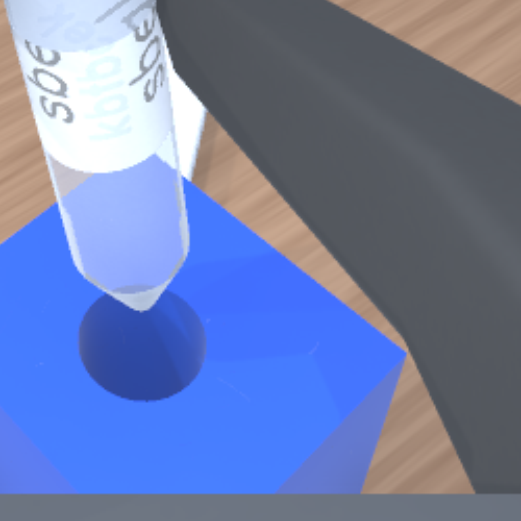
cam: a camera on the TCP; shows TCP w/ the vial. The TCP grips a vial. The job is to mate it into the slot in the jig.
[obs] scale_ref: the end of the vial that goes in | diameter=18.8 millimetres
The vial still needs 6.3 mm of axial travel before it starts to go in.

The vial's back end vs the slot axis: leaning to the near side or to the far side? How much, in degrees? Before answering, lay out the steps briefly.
Tip at [141, 298]
50 mm back along its center line: [101, 102]
If it were straight, that would be at [144, 97]
The difference has a component of 4.4 px to the near side
At about 5.44 px/mm, that's 4.4 / 5.44 = 0.8 mm
Its back end leans asin(0.8 / 50) = 1° that way, so its tip points to the far side
So: 1° to the near side
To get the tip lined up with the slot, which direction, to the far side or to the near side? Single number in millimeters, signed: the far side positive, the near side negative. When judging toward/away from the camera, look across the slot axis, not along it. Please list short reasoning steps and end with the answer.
Tip at [141, 298], slot at [141, 340]
Gap along the axis ≈ 6.3 mm
Pushed straight in, it lands at [140, 318]
Its miss has a component of 21.6 px to the far side
Scale that way ≈ 5.3 px/mm
Offset = 21.6 / 5.3 = 4.1 mm
So: -4.1
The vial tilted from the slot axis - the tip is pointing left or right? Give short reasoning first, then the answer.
Tip at [141, 298]
50 mm back along its center line: [101, 102]
If it were straight, that would be at [144, 97]
The difference has a component of 42.5 px left
At about 7.3 px/mm, that's 42.5 / 7.3 = 5.8 mm
Its back end leans asin(5.8 / 50) = 7° that way, so its tip points right
So: right
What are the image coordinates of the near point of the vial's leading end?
[141, 311]
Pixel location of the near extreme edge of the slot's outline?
[140, 401]
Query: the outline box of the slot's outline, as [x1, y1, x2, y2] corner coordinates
[77, 284, 206, 401]
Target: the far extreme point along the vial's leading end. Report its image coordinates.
[141, 286]
